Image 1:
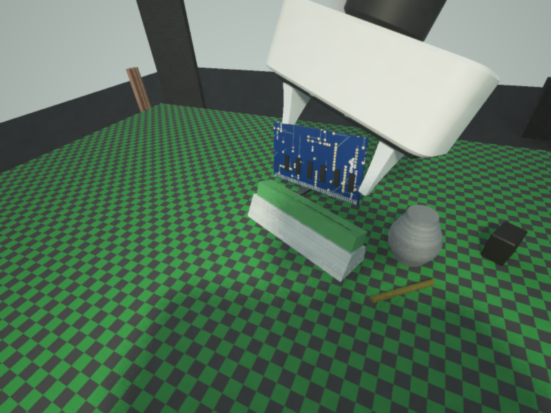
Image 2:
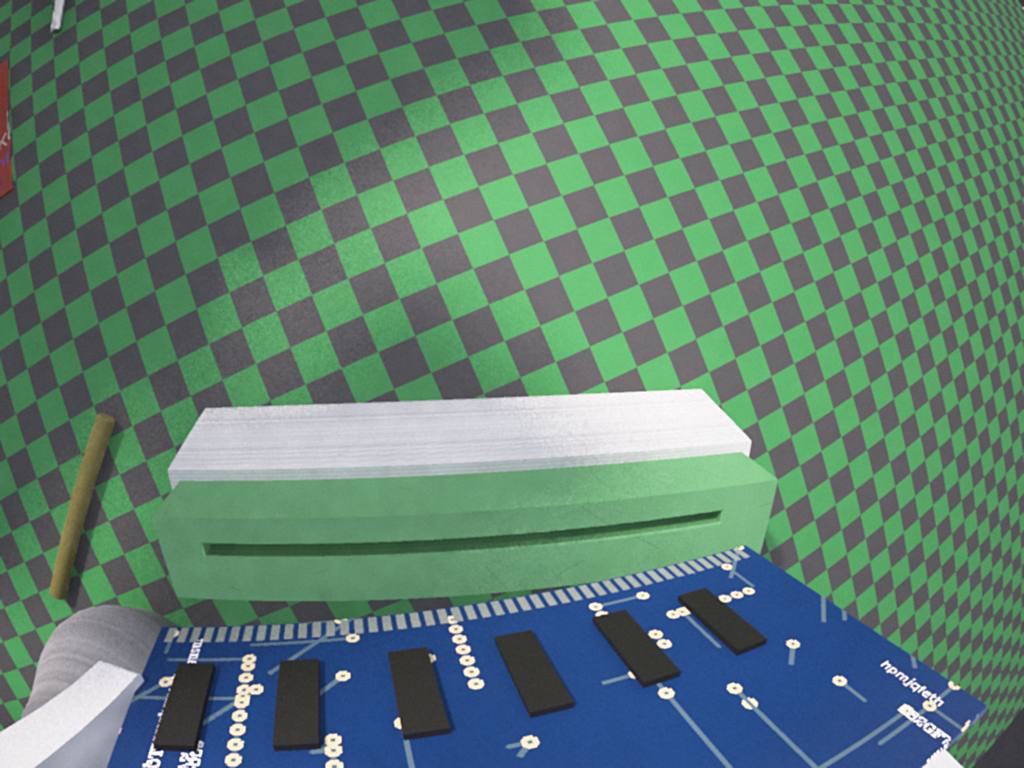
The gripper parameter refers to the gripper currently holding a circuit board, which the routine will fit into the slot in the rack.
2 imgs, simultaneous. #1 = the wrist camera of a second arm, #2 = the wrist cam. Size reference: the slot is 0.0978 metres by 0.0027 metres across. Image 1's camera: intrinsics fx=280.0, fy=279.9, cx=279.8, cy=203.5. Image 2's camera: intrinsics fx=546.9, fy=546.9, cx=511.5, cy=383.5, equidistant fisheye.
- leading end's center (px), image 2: [482, 606]
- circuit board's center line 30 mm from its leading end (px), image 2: [553, 751]

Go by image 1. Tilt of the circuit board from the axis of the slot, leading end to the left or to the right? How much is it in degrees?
right, 9°

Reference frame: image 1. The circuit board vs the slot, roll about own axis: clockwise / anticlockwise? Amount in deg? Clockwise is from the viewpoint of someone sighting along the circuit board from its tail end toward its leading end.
0°
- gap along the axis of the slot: 17 mm
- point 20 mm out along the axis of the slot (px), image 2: [488, 619]
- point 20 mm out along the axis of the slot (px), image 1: [311, 185]
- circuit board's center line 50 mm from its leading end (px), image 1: [314, 132]

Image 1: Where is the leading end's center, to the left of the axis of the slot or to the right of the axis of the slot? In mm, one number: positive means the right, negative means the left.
0
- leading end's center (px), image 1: [311, 188]
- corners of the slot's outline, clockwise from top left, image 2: [209, 544], [716, 512], [713, 523], [212, 556]
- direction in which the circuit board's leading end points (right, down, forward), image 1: [-0.02, 0.91, 0.42]
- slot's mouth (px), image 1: [306, 205]
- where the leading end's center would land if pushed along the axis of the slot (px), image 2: [470, 545]
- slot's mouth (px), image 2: [472, 544]
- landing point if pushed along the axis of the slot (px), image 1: [307, 205]
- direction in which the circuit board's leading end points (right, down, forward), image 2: [-0.29, -0.18, 0.94]
